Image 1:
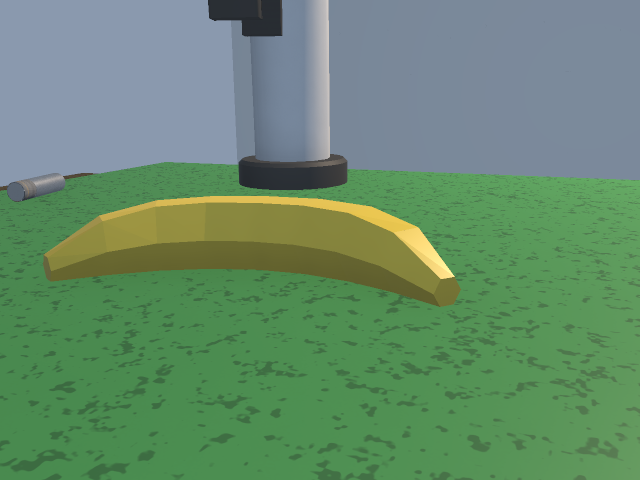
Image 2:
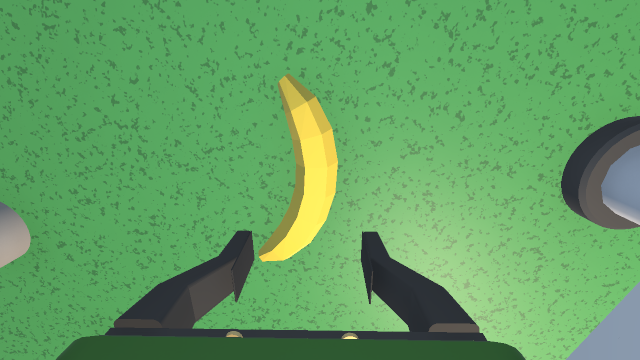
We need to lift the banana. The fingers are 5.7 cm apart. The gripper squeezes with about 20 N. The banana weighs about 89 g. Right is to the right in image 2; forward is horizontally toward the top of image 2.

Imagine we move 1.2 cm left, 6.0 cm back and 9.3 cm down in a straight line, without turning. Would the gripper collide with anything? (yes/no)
yes
